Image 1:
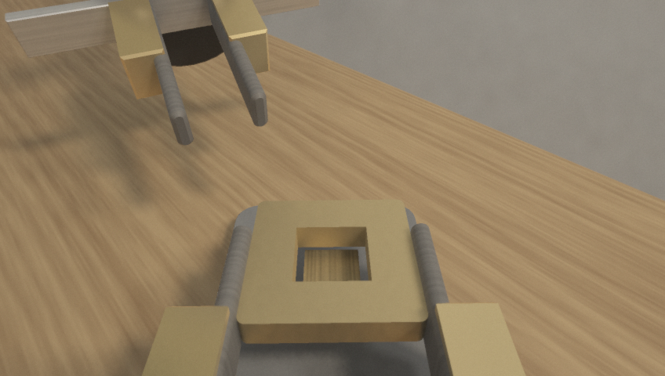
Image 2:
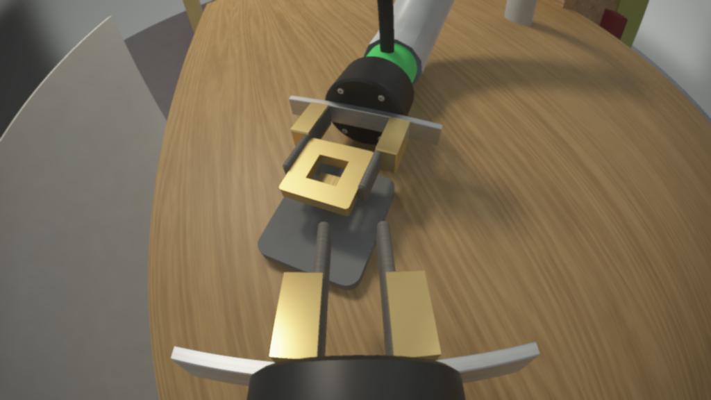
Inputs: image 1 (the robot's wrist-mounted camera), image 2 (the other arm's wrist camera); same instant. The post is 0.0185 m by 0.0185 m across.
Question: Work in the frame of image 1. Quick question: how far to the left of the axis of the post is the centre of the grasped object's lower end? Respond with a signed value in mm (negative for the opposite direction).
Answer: 0.0
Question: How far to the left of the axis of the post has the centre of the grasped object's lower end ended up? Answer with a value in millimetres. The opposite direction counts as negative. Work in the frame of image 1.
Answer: 0.0
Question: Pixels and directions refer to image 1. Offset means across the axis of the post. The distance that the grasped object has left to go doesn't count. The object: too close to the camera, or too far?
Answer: Too close
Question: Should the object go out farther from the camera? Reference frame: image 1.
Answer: Yes
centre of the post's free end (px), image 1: [331, 269]
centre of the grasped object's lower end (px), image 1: [331, 272]
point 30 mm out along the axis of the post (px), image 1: [330, 199]
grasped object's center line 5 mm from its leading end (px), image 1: [331, 261]
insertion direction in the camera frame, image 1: [0.01, 0.79, 0.61]
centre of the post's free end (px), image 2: [327, 184]
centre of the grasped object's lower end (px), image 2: [329, 177]
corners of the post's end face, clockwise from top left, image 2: [321, 172], [344, 178], [333, 198], [310, 191]
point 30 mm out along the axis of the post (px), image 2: [321, 155]
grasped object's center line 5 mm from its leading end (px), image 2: [328, 173]
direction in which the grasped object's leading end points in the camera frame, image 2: [0.06, 0.57, 0.82]
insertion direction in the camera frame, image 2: [0.06, 0.57, 0.82]
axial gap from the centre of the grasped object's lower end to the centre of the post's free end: 3.2 mm
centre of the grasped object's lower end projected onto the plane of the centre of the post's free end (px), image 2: [329, 180]
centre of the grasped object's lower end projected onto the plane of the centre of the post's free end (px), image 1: [331, 279]
